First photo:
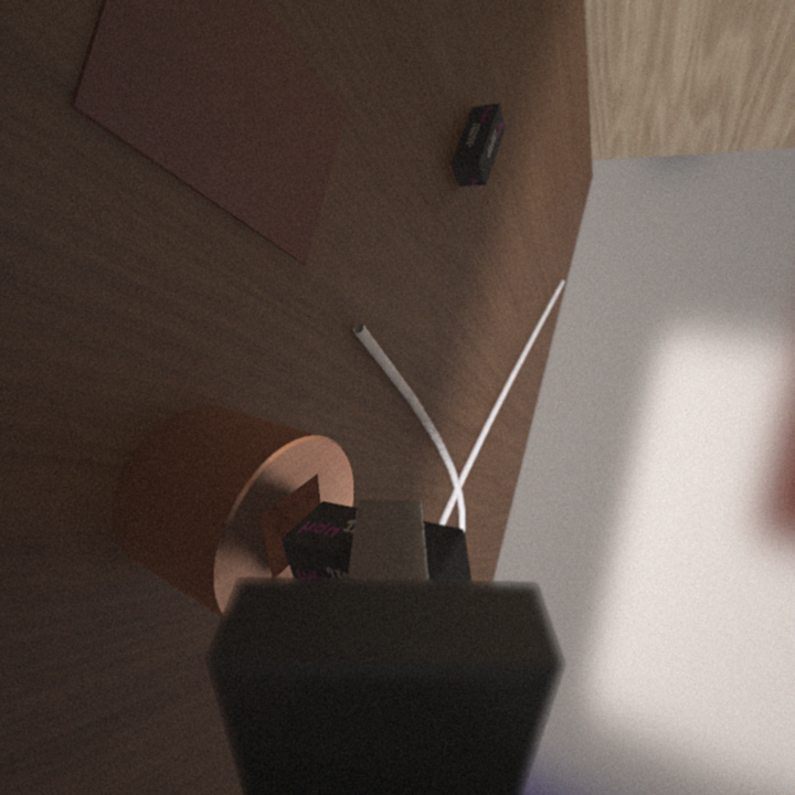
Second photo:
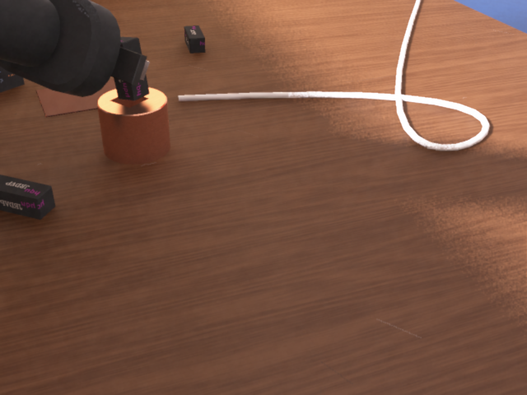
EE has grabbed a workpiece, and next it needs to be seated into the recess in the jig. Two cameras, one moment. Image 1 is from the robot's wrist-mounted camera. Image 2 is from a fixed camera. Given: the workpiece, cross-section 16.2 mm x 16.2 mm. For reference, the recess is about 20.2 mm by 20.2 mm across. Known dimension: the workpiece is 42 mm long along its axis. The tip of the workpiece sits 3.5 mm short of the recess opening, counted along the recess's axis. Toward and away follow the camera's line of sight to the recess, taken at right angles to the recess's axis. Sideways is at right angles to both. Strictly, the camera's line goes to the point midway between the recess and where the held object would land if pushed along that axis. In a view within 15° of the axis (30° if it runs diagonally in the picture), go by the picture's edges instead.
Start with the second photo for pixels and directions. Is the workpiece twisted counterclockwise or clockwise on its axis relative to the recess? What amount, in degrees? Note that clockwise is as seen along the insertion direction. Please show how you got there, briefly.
Across its tip, its midline runs from (127, 99) to (141, 93)
Matched to the recess, that would run from (126, 99) to (141, 93)
So it's rolled about 2° counterclockwise
Answer: 2 degrees counterclockwise
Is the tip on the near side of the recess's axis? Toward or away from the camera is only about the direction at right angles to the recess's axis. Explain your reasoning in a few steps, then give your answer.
The second photo: tip at (134, 96), recess at (129, 99)
The first photo: tip at (308, 544), recess at (295, 525)
Let g be the gap along the axis, d the offset away from the second photo's camera, and s the offset to the right in the second photo
s ≈ 3.6 mm
In the second photo it looks 1.8 mm out along the axis: 0.91 g + 0.41 d = 1.8
In the first photo it looks 3.0 mm across the axis (down is positive): -0.99 d - 0.12 s = 3.0
Solving: g = 3.5 mm, d = -3.5 mm
Answer: Yes
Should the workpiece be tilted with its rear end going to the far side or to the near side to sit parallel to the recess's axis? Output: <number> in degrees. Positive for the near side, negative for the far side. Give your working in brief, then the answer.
Tip at (134, 96)
30 mm back along its center line: (125, 56)
If it were straight, that would be at (130, 57)
The difference has a component of 2.0 px to the far side
At about 0.51 px/mm, that's 2.0 / 0.51 = 3.9 mm
Its rear end leans asin(3.9 / 30) = 7° that way, so its tip points to the near side
Answer: 7
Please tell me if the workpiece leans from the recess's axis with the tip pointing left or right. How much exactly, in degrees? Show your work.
Tip at (134, 96)
30 mm back along its center line: (125, 56)
If it were straight, that would be at (130, 57)
The difference has a component of 4.3 px left
At about 1.45 px/mm, that's 4.3 / 1.45 = 3.0 mm
Its rear end leans asin(3.0 / 30) = 6° that way, so its tip points right
Answer: 6 degrees right
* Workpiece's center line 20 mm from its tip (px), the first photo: (372, 561)
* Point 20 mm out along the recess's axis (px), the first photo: (359, 552)
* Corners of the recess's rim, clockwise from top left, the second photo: (109, 100), (129, 91), (149, 98), (129, 107)
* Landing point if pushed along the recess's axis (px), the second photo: (134, 101)
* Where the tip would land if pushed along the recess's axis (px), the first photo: (298, 539)
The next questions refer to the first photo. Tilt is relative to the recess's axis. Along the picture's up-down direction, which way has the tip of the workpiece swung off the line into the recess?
Downward
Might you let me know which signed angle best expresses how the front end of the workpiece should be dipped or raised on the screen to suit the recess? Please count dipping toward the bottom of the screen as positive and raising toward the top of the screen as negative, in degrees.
-7°
